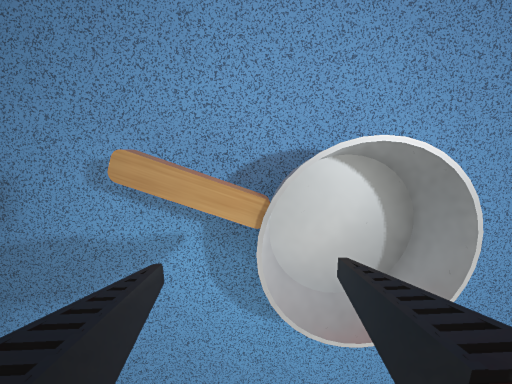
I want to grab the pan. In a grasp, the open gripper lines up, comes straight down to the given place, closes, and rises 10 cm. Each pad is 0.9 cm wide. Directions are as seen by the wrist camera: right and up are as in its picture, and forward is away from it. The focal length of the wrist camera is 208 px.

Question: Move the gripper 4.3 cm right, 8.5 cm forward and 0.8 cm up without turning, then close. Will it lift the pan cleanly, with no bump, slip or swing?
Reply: No

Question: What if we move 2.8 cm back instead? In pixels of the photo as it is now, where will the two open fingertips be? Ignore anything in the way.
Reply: (120, 311) and (374, 301)

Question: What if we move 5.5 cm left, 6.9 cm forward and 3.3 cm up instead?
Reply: (131, 193) and (230, 190)

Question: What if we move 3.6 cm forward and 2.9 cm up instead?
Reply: (190, 201) and (314, 198)
